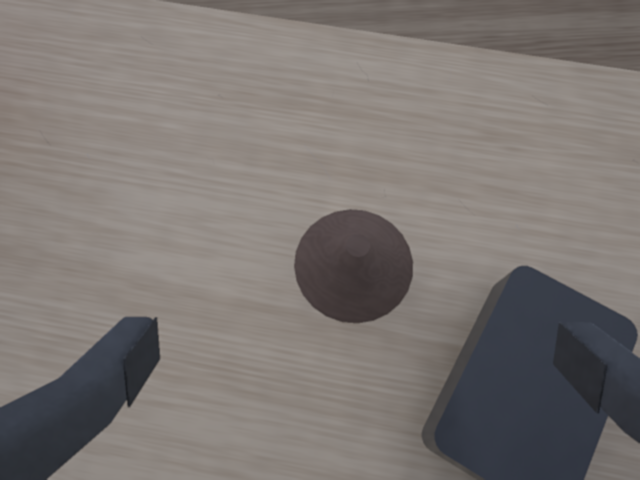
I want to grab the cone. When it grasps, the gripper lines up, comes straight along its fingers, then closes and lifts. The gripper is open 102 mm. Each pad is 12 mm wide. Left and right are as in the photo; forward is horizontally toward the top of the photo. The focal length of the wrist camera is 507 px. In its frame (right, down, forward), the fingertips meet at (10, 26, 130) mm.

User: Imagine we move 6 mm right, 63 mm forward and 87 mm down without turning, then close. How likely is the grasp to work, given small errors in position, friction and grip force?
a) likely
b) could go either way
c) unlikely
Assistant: c
